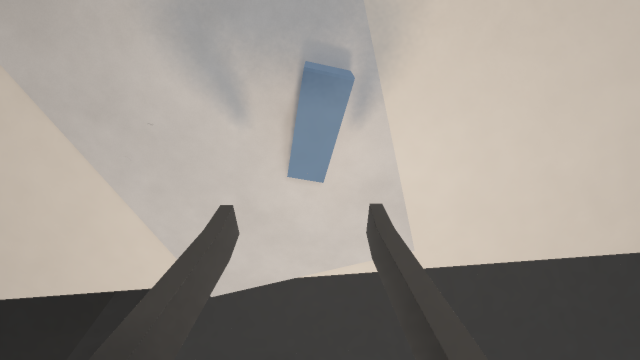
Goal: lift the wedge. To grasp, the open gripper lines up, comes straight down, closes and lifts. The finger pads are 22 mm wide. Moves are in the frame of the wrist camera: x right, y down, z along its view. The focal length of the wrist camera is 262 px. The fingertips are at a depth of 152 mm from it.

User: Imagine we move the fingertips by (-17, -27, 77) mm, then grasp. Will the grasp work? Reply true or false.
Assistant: false

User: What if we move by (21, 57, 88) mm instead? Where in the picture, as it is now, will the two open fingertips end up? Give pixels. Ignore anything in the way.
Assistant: (289, 268) and (372, 267)

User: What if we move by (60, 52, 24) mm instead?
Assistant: (336, 291) and (450, 290)

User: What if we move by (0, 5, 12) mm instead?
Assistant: (242, 225) and (364, 224)

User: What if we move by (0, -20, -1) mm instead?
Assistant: (236, 185) and (367, 184)
